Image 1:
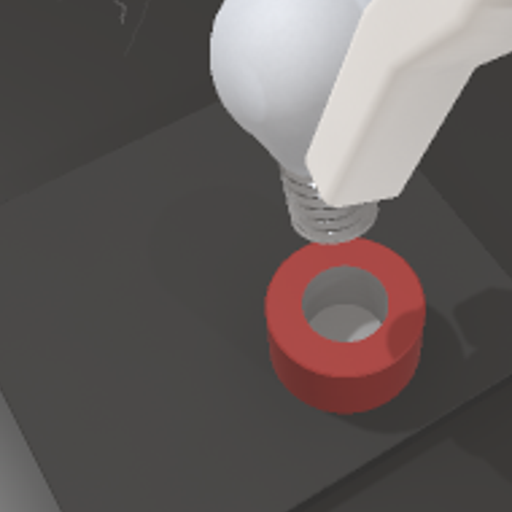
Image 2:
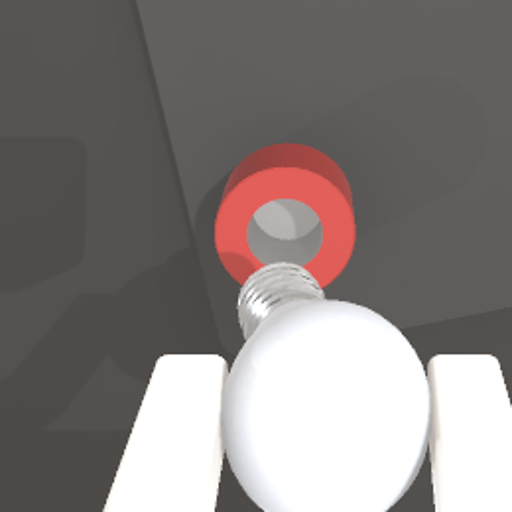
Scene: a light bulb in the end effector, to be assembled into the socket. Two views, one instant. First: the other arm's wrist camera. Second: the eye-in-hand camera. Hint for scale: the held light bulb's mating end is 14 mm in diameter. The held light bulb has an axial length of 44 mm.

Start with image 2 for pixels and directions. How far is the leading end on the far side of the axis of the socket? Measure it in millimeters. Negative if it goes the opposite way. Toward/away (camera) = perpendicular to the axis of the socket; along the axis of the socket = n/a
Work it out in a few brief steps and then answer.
Image 2: leading end at x=278, y=300, socket at x=285, y=234
Image 1: leading end at x=334, y=214, socket at x=345, y=303
Let g be the gap along the axis, d the offset away from image 2's camera, and s the offset to the right in image 2
s ≈ -0.2 mm
In image 2 it looks 10.5 mm out along the axis: 0.42 g + 0.91 d = 10.5
In image 1 it looks -1.8 mm across the axis (right is positive): 0.96 d - 0.29 s = -1.8
Solving: g = 29.2 mm, d = -1.9 mm
Final answer: -1.9
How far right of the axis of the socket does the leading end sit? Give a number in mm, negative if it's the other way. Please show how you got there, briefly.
Leading end at x=278, y=300, socket at x=285, y=234
Gap along the axis ≈ 29.1 mm
Pushed straight in, it lands at x=285, y=225
Its miss has a component of 0.9 px left
Scale that way ≈ 5.03 px/mm
Offset = 0.9 / 5.03 = 0.2 mm
Final answer: -0.2
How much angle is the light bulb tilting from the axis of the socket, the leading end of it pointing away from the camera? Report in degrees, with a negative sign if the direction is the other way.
+3
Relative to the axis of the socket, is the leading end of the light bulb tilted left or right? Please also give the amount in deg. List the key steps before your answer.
Leading end at x=278, y=300
30 mm back along its center line: x=326, y=408
If it were straight, that would be at x=267, y=420
The difference has a component of 58.1 px right
At about 7.82 px/mm, that's 58.1 / 7.82 = 7.4 mm
Its rear end leans asin(7.4 / 30) = 14° that way, so its leading end points left
Final answer: left, 14°
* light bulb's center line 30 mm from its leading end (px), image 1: x=308, y=56
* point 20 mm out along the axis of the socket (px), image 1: x=345, y=242
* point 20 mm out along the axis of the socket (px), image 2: x=280, y=283
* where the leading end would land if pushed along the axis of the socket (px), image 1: x=335, y=306
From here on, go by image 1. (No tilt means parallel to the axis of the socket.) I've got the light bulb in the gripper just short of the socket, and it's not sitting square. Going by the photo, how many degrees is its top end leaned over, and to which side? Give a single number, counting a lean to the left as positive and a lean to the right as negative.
7°
